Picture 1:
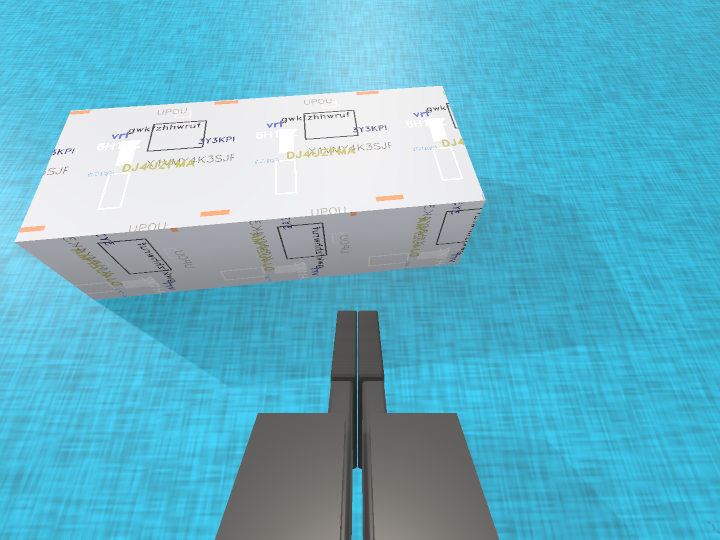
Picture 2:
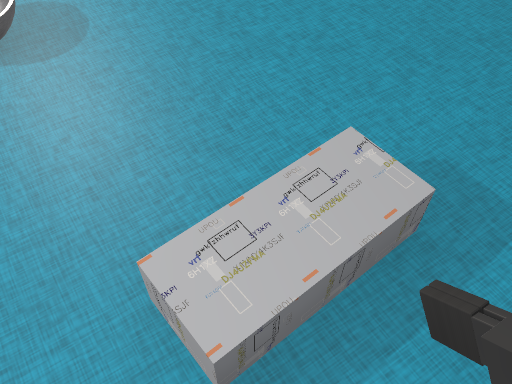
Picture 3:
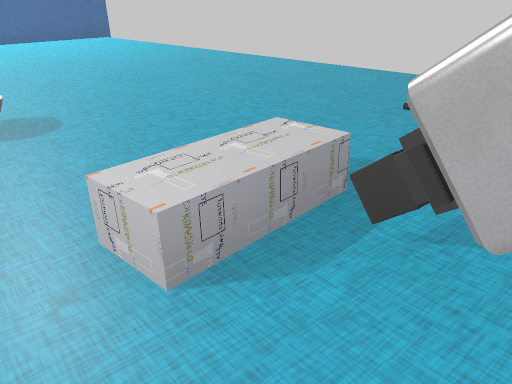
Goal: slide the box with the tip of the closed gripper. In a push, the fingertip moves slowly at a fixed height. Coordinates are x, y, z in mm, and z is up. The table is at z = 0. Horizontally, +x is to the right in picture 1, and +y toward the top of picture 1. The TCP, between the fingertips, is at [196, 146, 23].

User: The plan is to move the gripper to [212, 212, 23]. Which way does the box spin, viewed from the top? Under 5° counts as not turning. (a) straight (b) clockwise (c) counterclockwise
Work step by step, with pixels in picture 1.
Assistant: The push goes from [357, 350] to [400, 182].
In picture 1, it goes mostly up.
The center of mass is at [272, 190]. Projected to the push's height, it's at [270, 182].
The push's line passes right of the center of mass.
Pushing up, right of the center of mass, turns it counterclockwise.
Answer: c
